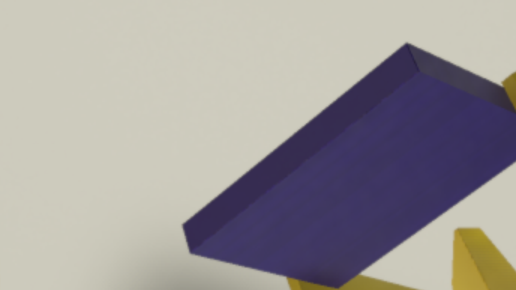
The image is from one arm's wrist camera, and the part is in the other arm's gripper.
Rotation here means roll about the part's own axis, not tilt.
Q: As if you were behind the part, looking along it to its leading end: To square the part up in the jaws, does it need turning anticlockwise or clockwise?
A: clockwise

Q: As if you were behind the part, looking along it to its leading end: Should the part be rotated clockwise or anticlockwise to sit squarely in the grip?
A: clockwise
